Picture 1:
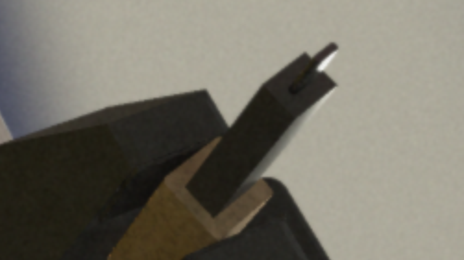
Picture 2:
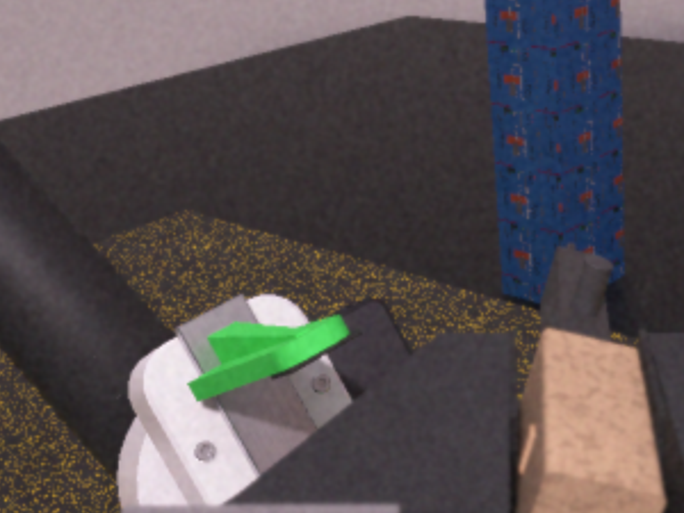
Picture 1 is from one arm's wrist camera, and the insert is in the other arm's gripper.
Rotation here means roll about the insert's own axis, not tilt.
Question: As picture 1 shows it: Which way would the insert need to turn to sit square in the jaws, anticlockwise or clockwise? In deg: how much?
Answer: Clockwise, 15 degrees

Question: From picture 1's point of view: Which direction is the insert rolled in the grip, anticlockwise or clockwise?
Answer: Anticlockwise

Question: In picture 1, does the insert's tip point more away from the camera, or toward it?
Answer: Toward

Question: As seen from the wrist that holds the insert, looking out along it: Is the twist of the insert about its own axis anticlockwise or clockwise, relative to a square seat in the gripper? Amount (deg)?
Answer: Clockwise, 15 degrees

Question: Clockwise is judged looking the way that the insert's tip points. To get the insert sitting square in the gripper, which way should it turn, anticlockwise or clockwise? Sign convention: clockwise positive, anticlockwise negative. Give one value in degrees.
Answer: -15
